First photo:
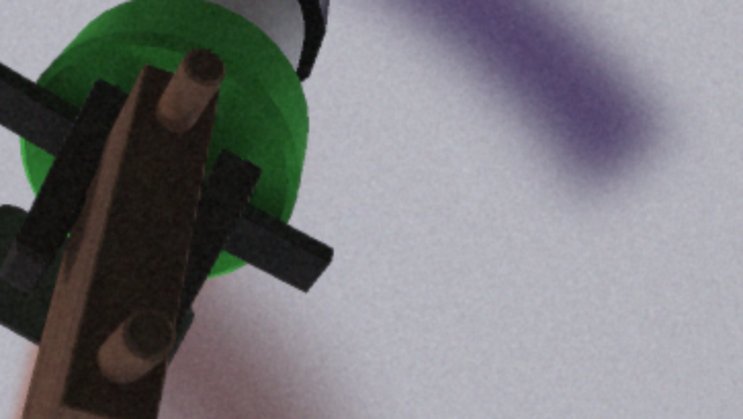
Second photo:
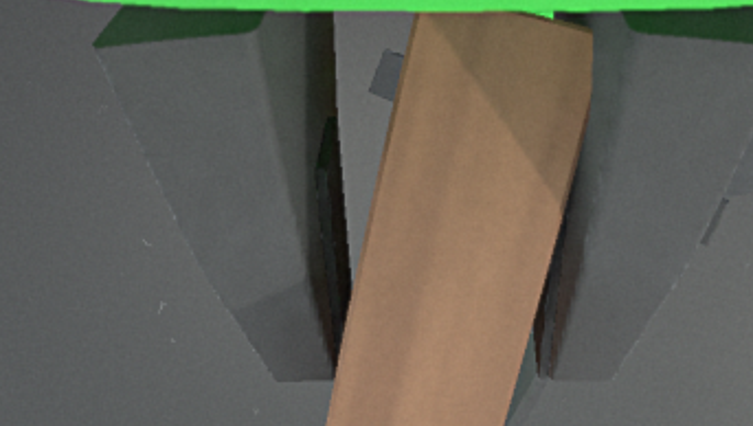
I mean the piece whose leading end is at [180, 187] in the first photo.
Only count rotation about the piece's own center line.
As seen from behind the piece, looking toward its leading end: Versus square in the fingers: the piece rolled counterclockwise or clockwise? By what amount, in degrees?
clockwise, 13°
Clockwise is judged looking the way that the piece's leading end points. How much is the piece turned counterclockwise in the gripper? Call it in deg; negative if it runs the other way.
-13
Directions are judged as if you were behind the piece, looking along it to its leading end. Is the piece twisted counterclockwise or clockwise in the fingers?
clockwise
